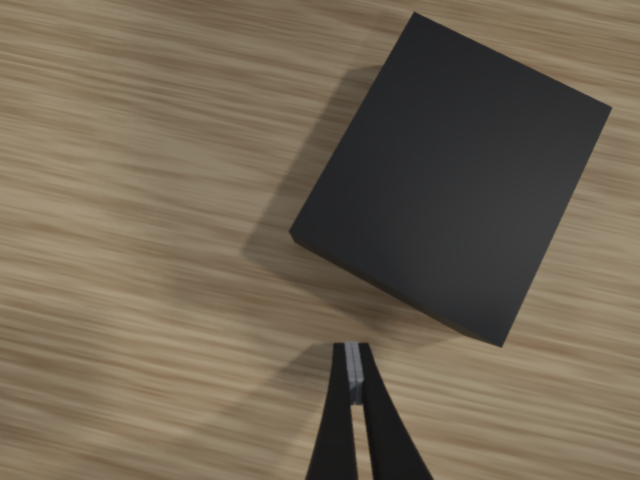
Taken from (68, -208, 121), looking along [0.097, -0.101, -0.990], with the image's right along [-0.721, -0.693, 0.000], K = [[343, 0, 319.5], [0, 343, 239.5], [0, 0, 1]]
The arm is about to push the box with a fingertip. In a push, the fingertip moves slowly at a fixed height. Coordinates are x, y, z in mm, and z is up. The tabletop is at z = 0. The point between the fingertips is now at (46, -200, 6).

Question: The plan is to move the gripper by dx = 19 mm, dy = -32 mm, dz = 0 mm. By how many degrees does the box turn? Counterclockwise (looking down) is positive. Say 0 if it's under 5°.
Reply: -7
